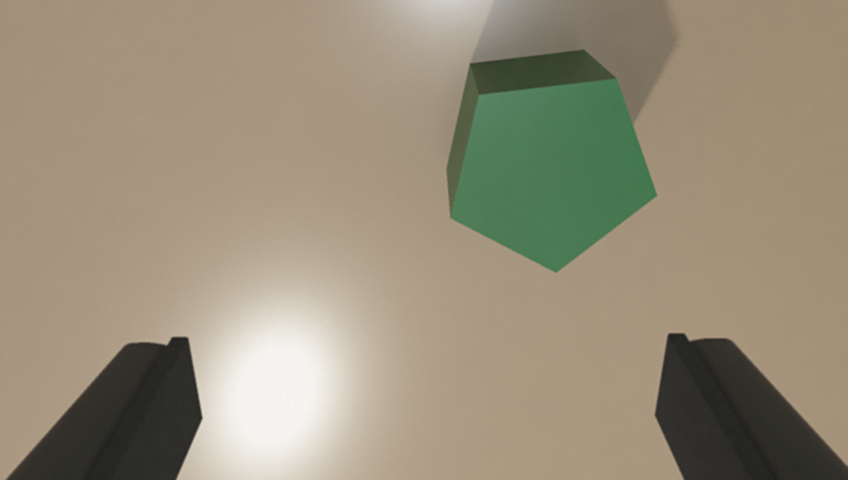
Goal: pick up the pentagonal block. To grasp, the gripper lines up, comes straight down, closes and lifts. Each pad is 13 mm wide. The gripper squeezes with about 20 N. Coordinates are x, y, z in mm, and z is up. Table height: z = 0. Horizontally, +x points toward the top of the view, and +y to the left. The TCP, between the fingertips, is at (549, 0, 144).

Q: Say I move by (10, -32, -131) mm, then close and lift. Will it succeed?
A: Yes.

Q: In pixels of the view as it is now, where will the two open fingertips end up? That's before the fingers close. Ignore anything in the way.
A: (434, 73) and (637, 71)

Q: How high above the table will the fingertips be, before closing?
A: 13 mm
